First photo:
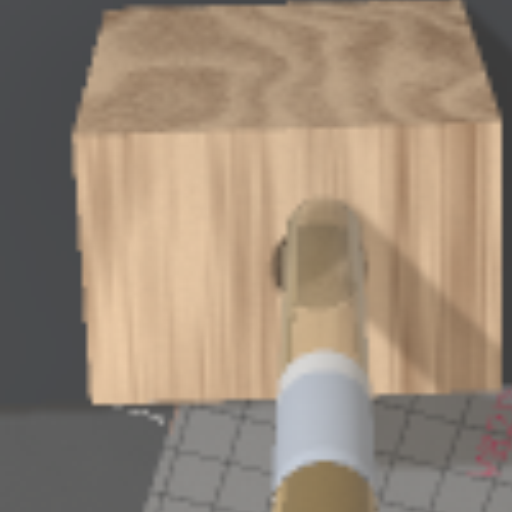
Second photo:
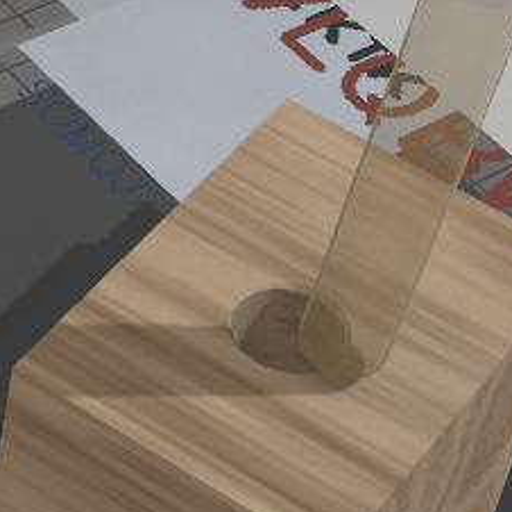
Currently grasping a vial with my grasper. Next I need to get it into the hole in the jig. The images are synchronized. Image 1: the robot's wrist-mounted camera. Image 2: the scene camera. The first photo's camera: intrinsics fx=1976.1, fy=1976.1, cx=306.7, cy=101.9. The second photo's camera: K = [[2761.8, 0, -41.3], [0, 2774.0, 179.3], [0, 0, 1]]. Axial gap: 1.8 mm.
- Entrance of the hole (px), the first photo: (319, 268)
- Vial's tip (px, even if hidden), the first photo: (323, 229)
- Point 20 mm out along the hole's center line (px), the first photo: (324, 339)
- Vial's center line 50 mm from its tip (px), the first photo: (324, 400)
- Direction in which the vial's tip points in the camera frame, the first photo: [0.01, -0.28, 0.96]
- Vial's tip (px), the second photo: (341, 347)
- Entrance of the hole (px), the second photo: (289, 327)
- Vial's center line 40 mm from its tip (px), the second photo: (456, 46)
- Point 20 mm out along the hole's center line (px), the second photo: (326, 182)
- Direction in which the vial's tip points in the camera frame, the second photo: [-0.16, 0.71, 0.69]
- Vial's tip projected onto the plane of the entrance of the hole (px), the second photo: (337, 360)
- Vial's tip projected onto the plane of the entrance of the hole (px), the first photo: (323, 224)
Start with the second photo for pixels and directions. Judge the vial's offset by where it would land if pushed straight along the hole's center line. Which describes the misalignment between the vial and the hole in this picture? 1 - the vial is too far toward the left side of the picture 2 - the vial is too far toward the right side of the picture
2
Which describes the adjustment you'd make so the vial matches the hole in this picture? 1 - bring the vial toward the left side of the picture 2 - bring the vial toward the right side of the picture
1
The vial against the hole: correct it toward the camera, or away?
away
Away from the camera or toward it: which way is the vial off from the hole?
toward
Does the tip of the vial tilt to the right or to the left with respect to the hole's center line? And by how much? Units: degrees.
Left, 4°
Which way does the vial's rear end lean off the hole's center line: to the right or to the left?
Right
